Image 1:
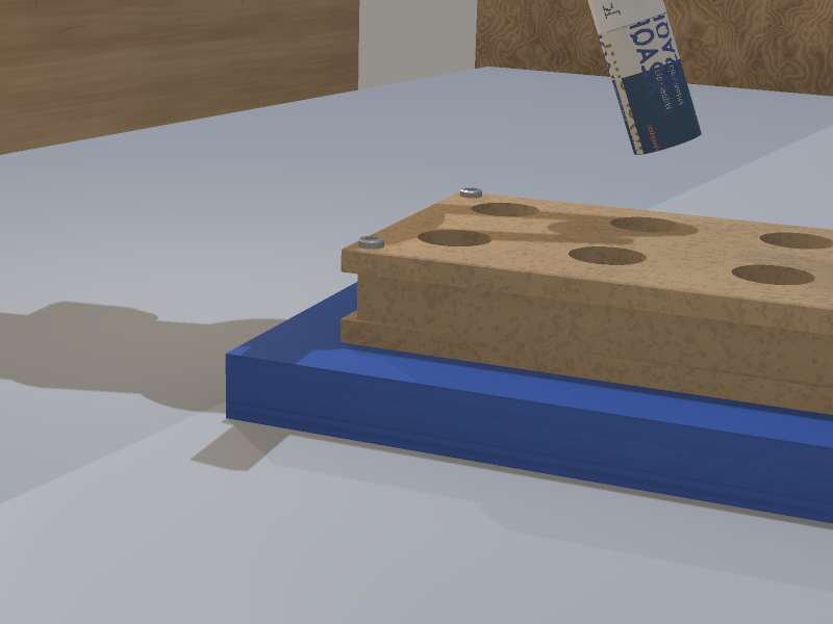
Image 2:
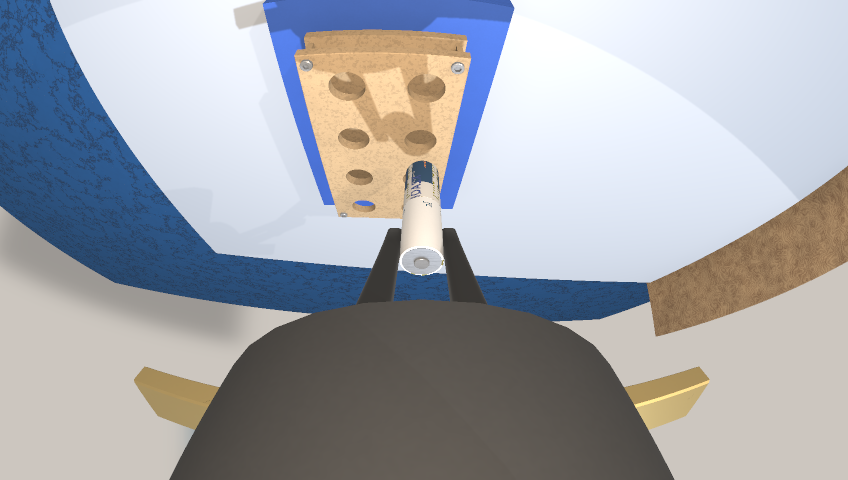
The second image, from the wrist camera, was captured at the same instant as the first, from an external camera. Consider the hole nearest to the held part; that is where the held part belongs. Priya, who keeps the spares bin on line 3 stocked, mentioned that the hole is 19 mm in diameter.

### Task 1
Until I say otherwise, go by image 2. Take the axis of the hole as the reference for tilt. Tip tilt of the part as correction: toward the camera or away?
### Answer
As correction, the tip should be tilted 20.5° toward the camera.
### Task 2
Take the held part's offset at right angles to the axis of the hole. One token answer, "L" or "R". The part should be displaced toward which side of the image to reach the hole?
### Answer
L
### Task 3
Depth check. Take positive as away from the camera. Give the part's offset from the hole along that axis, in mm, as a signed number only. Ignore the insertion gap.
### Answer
+4.2
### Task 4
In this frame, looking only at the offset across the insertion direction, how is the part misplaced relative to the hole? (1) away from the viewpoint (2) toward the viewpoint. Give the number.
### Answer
1
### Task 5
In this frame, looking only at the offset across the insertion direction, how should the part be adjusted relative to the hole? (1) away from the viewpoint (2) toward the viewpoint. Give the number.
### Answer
2
